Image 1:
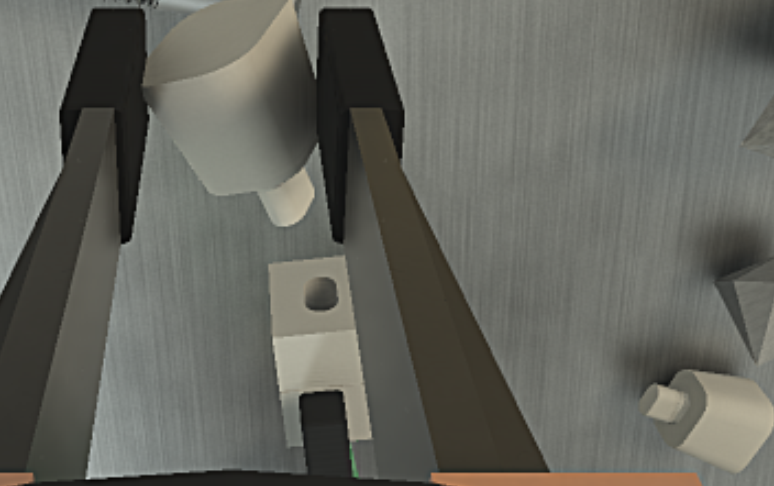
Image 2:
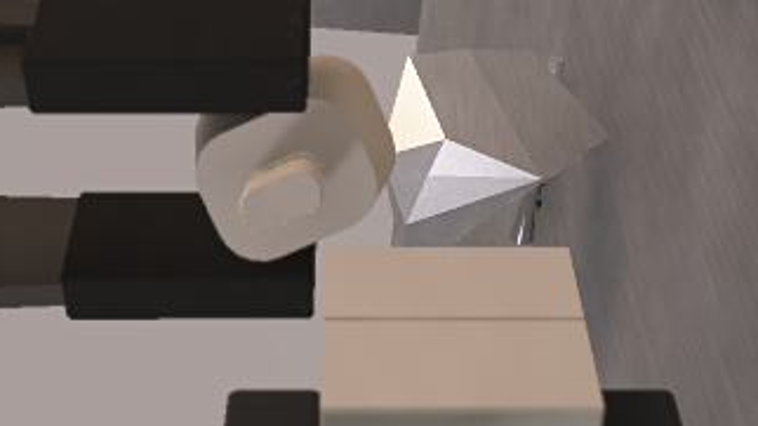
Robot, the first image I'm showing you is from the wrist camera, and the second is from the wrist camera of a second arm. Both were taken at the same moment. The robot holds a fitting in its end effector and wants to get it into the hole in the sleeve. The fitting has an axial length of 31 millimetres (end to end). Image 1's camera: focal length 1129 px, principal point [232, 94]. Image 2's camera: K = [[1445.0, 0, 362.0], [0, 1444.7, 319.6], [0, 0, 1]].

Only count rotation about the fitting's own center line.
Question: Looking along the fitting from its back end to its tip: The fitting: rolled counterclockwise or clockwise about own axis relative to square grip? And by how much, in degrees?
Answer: 24° clockwise
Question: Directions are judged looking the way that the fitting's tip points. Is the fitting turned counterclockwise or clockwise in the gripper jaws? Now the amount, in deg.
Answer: 24° clockwise
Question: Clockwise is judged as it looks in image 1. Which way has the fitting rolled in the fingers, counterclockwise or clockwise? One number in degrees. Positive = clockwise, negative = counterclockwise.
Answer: 24
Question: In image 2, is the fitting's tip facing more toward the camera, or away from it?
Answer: toward
